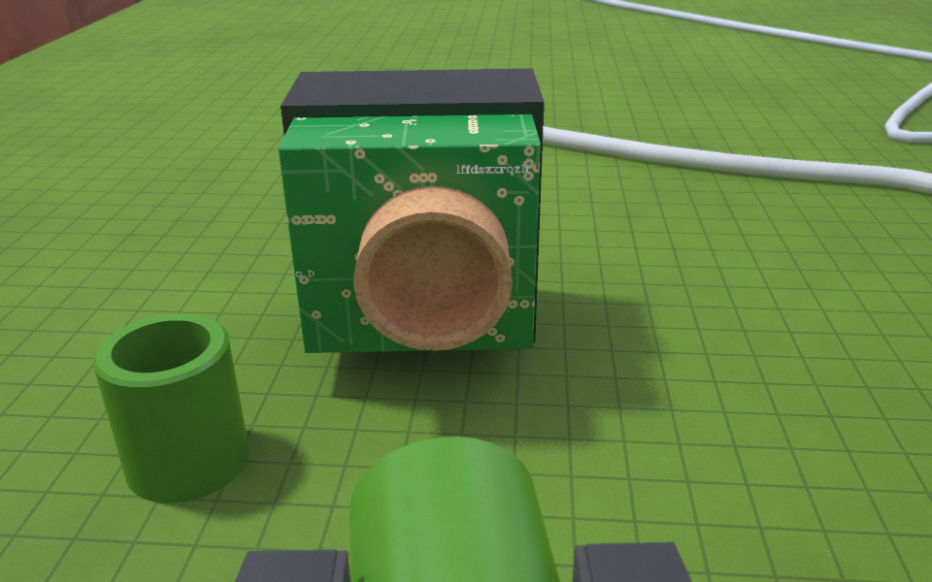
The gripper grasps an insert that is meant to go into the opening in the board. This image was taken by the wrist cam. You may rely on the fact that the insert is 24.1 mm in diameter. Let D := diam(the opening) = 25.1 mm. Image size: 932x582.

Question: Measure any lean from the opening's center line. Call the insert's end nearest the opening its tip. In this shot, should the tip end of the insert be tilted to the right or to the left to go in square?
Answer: It should be tilted to the right.
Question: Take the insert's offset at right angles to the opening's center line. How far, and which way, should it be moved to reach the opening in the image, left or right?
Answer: 2 mm left
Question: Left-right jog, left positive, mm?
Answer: 2 mm
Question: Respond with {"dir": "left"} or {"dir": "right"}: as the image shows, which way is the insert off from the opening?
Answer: {"dir": "right"}
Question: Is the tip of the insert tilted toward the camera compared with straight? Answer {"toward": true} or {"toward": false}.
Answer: {"toward": true}
